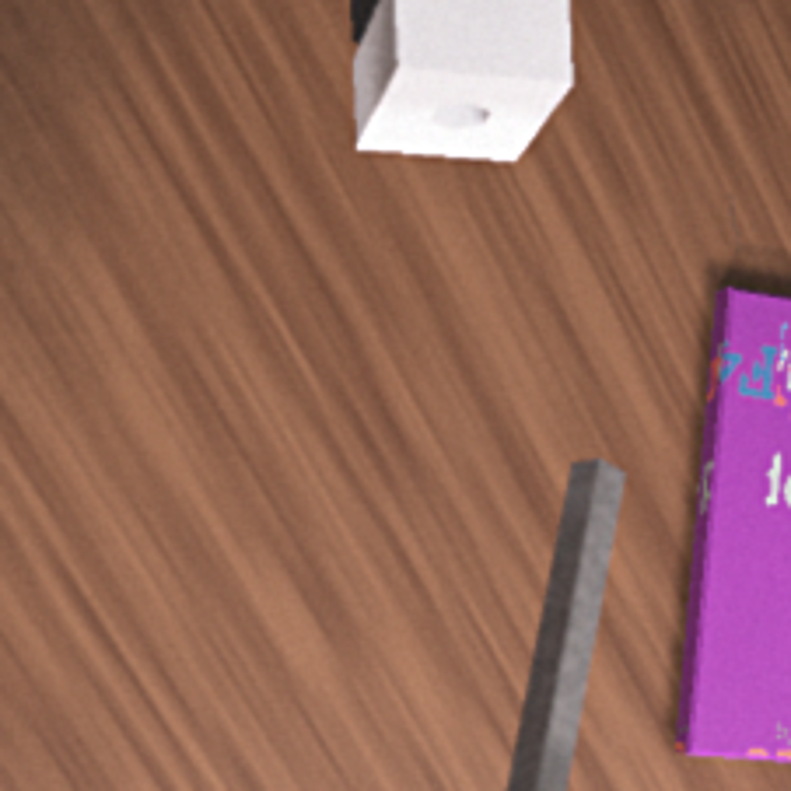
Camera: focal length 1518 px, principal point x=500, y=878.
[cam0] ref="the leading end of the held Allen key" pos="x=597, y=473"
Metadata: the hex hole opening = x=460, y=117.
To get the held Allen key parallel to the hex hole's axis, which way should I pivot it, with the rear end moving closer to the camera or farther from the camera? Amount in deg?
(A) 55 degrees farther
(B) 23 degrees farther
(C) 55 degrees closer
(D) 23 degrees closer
B

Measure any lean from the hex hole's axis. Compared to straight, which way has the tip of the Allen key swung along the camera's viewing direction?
Away from the camera

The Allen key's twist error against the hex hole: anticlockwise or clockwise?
The twist error is anticlockwise.

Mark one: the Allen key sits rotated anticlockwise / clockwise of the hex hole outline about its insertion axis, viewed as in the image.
anticlockwise

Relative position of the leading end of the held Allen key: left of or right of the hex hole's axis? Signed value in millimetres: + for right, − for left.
9.8

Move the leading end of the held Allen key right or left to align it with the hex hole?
Left

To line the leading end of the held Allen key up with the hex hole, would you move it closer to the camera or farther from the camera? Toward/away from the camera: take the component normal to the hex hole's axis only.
Farther

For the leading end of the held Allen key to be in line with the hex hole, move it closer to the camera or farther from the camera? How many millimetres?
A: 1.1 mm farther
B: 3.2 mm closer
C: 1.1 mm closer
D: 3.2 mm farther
D

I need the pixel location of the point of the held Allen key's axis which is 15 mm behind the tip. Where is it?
x=566, y=635

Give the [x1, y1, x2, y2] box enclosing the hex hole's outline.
[429, 103, 491, 130]

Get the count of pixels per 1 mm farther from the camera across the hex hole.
5.3

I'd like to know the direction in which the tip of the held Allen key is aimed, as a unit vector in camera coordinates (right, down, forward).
[0.18, -0.93, 0.32]

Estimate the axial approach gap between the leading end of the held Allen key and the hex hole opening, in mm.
30.2

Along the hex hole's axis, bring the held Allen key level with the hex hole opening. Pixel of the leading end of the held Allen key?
x=580, y=91

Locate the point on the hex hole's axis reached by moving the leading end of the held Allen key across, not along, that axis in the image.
x=479, y=488
